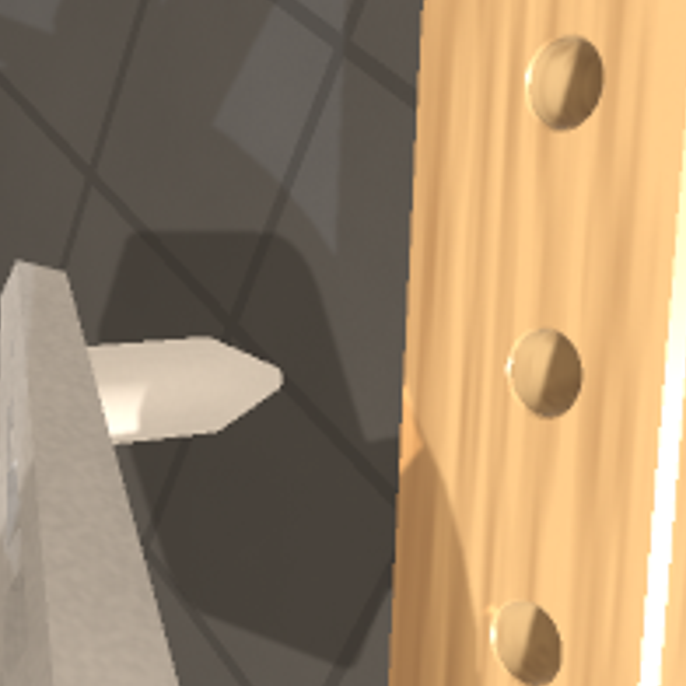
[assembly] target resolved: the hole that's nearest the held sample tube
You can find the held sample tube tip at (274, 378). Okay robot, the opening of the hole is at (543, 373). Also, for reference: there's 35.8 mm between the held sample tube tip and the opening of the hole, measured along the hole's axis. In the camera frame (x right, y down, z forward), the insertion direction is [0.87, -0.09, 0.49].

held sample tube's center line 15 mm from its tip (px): (136, 392)
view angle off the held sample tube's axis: 51 degrees
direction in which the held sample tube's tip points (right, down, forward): [0.87, -0.09, 0.48]
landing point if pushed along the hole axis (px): (549, 352)
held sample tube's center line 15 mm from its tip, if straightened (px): (136, 391)
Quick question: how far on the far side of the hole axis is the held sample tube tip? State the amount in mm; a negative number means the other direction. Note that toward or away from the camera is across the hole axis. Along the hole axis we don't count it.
-1.0
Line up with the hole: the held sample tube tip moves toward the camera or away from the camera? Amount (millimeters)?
away, 1.0 mm
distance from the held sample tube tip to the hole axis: 2.3 mm
